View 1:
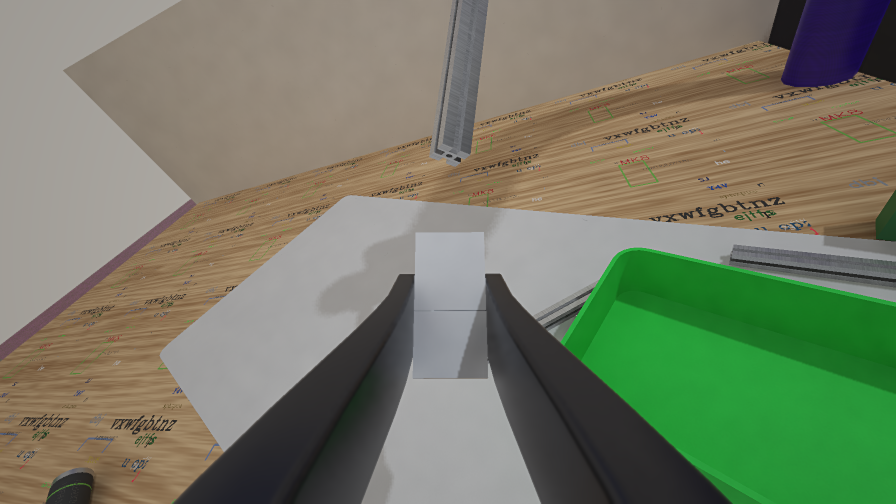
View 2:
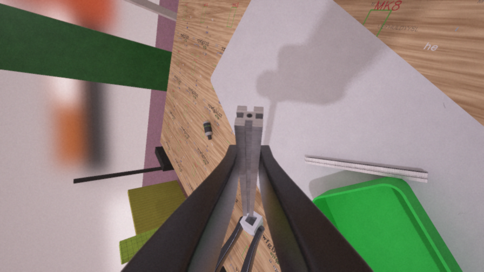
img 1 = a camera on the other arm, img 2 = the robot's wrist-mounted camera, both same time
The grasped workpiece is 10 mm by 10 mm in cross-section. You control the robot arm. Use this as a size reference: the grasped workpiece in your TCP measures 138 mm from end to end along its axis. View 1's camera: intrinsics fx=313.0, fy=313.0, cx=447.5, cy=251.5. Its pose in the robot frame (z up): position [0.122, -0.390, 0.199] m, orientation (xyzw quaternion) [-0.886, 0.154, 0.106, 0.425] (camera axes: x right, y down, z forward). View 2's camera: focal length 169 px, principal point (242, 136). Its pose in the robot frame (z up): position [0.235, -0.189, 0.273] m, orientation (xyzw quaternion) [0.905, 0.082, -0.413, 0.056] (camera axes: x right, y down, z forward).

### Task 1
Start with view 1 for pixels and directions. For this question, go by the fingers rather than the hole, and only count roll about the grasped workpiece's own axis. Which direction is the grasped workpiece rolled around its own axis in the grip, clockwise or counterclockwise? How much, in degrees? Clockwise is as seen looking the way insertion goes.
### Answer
Clockwise, 4°
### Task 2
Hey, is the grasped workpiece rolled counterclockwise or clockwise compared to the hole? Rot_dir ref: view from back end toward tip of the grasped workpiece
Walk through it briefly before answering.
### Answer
Across its tip, its midline runs from (435, 150) to (462, 161)
Matched to the hole, that would run from (434, 154) to (464, 157)
So it's rolled about 28° counterclockwise
So: Counterclockwise
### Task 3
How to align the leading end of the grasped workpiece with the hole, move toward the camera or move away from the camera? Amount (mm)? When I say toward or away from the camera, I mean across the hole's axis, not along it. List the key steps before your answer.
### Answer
View 1: tip at (449, 155), hole at (449, 241)
View 2: tip at (248, 211), hole at (251, 219)
Let g be the gap along the axis, d the offset away from view 1's camera, and s the offset to the right in view 1
s ≈ 0.0 mm
In view 1 it looks 27.6 mm out along the axis: 0.97 g - 0.26 d = 27.6
In view 2 it looks 0.0 mm across the axis (right is positive): 0.78 d + 0.63 s = 0.0
Solving: g = 28.5 mm, d = 0.0 mm
So: 0.0 mm
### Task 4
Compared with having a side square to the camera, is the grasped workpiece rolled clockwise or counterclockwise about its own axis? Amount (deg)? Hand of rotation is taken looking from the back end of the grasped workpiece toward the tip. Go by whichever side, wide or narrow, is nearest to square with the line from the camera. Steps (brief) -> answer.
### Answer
Across its tip, its midline runs from (435, 150) to (462, 161)
Square to the camera, that would run from (434, 153) to (464, 158)
So it's rolled about 24° counterclockwise
So: Counterclockwise, 24°
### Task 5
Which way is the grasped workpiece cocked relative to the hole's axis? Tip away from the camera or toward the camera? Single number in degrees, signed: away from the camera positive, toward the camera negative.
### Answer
0
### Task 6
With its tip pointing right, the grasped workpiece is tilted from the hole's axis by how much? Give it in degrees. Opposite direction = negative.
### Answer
-7
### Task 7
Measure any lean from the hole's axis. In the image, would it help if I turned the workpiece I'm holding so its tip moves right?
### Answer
Yes
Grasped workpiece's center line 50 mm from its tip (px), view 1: (466, 30)
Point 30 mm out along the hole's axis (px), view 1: (449, 151)
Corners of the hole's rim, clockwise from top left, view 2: (249, 212), (257, 217), (252, 226), (244, 220)
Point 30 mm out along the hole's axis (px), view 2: (248, 210)
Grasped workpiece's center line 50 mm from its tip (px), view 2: (248, 194)
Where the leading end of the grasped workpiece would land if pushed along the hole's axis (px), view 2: (251, 219)
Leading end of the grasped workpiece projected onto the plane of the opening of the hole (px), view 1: (449, 241)
